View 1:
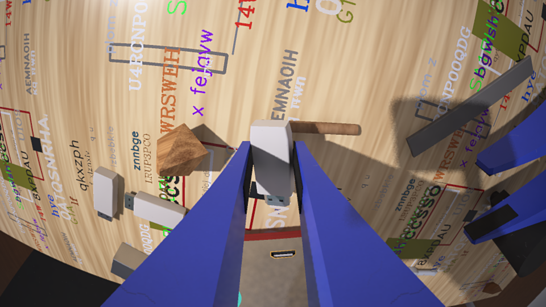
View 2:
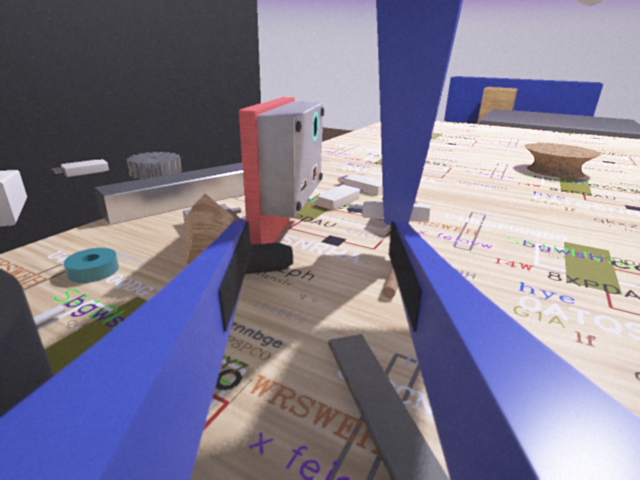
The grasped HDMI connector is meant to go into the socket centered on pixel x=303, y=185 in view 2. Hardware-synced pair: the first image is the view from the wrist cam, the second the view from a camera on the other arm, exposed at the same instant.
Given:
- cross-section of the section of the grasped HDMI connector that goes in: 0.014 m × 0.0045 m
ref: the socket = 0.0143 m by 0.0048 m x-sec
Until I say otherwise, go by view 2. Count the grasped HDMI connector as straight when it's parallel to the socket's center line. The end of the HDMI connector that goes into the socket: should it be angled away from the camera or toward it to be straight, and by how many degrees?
Toward the camera, 2°

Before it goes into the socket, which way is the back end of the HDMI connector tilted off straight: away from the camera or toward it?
The back end is tilted 2° toward the camera.

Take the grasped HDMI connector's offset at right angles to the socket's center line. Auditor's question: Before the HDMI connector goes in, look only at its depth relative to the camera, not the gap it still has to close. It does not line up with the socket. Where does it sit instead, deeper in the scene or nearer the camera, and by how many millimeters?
Deeper in the scene, 4.4 mm

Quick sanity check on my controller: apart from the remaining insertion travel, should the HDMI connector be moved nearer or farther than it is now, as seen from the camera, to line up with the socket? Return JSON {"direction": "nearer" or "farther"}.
{"direction": "nearer"}

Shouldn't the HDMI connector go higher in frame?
Yes
